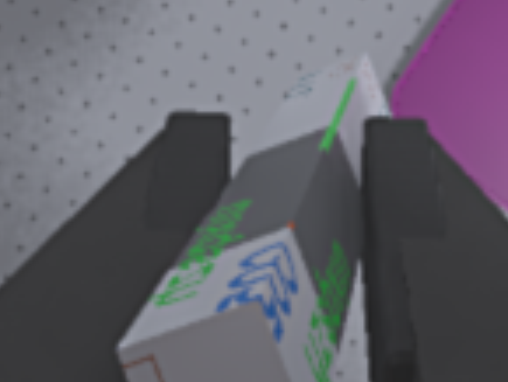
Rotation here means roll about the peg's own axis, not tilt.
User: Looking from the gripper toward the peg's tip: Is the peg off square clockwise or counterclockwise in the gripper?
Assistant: counterclockwise

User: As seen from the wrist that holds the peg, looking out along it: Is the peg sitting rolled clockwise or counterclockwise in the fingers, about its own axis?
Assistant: counterclockwise

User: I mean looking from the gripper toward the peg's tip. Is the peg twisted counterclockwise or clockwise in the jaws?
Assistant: counterclockwise
